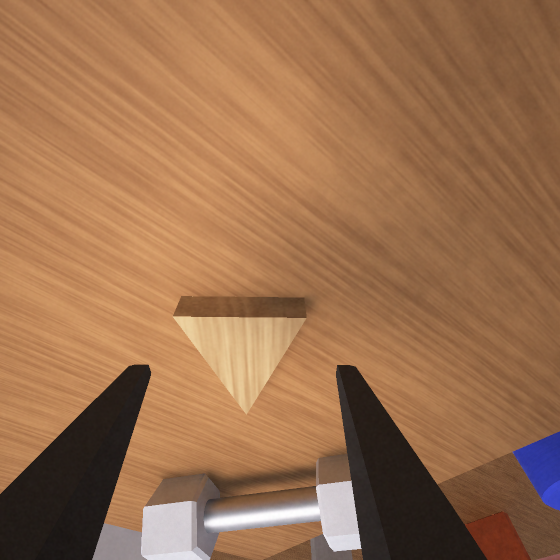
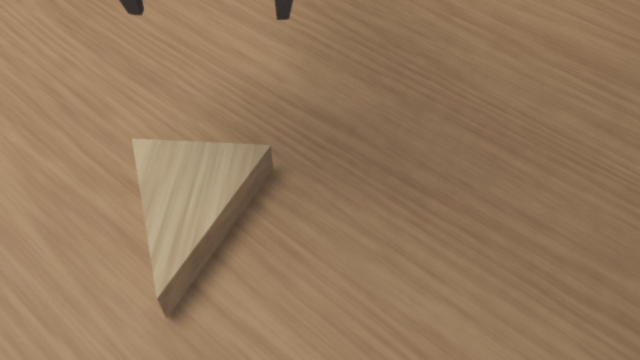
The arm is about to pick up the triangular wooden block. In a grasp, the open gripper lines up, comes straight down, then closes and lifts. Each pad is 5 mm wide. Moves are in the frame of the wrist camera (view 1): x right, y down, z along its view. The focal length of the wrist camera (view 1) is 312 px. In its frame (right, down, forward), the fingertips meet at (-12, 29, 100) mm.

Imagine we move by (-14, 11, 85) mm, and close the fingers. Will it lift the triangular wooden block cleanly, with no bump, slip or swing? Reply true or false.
true

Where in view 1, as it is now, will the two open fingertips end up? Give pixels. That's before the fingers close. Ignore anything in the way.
(186, 345) and (287, 346)

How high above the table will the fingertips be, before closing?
7 mm
